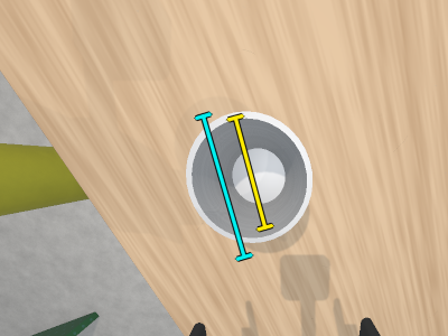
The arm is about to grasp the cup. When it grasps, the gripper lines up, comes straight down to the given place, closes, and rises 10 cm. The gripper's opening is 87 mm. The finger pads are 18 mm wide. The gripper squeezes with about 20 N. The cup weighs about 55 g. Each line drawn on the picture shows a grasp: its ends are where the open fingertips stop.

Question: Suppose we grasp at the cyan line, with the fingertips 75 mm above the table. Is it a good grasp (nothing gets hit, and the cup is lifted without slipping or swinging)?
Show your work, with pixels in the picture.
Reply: Open fingertips: (203, 116) and (244, 256)
Way in: clear.
Between the pads: nothing. They close 2 mm short of it.
Answer: No
